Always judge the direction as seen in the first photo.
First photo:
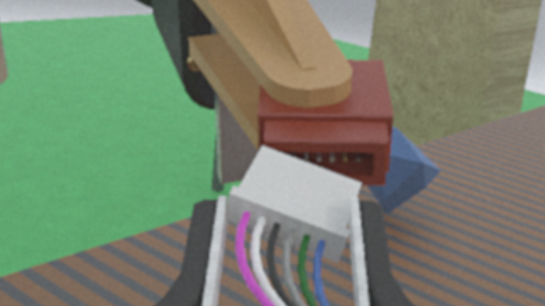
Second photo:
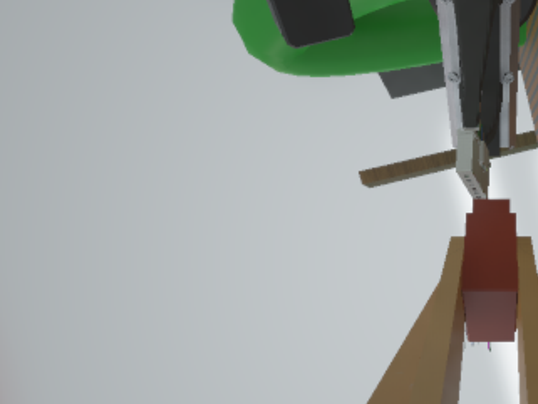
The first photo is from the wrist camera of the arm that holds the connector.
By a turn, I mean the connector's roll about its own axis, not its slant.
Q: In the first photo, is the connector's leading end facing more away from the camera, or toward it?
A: Away
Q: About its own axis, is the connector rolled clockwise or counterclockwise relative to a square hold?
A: Clockwise
